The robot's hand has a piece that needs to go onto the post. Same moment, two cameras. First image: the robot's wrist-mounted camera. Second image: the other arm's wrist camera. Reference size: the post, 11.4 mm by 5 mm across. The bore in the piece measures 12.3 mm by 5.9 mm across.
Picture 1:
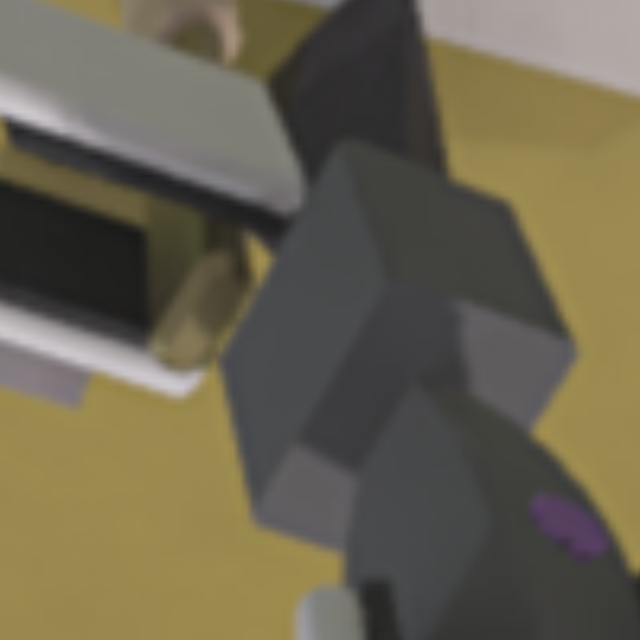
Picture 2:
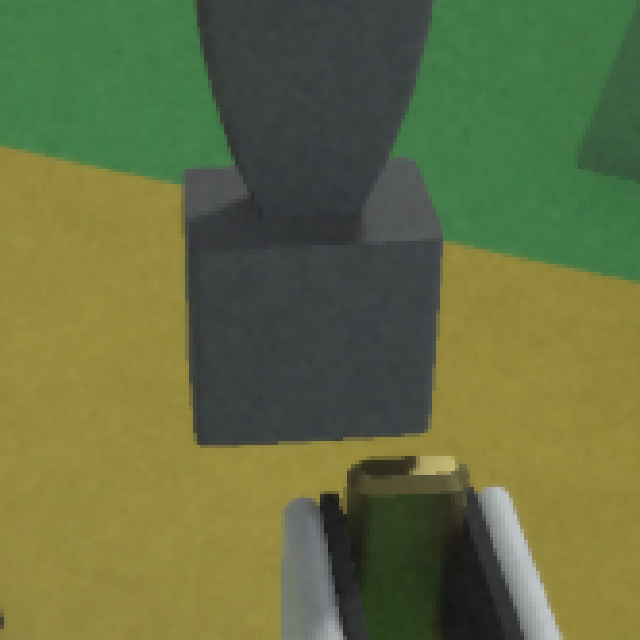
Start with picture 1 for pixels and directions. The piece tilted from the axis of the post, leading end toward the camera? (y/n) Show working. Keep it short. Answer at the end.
Leading end at [364, 285]
30 mm back along its center line: [439, 512]
If it were straight, that would be at [407, 502]
The difference has a component of 15.1 px away from the camera
At about 12.53 px/mm, that's 15.1 / 12.53 = 1.2 mm
Its back end leans asin(1.2 / 30) = 2° that way, so its leading end points toward the camera
Final answer: Yes

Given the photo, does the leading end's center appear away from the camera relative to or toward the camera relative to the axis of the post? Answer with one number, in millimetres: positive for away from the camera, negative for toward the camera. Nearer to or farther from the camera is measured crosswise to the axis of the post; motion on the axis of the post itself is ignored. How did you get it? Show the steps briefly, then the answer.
Picture 1: leading end at [364, 285], post at [203, 321]
Picture 2: leading end at [305, 394], post at [409, 466]
Let g be the gap along the axis, d the offset away from picture 1's camera, and s the offset to the right in picture 1
s ≈ 12.5 mm
In picture 1 it looks -1.7 mm out along the axis: 0.49 g + 0.87 d - 0.06 s = -1.7
In picture 2 it looks 5.8 mm out along the axis: 0.73 g + 0.5 d + 0.46 s = 5.8
Solving: g = 1.3 mm, d = -1.8 mm
Final answer: -1.8

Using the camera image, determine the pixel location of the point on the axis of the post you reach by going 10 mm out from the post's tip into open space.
[208, 388]

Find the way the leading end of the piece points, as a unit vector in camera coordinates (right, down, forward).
[-0.09, -0.40, 0.91]

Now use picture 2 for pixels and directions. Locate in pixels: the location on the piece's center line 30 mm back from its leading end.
[309, 108]

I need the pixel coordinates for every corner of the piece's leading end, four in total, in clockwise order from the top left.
[187, 355], [404, 343], [431, 435], [195, 449]

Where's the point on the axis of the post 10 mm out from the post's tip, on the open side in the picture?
[417, 382]

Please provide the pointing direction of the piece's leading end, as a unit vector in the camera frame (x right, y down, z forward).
[0.04, 0.90, 0.44]

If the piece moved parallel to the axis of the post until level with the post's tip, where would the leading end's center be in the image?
[304, 405]

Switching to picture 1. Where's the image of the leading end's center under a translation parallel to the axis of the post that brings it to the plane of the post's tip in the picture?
[362, 276]
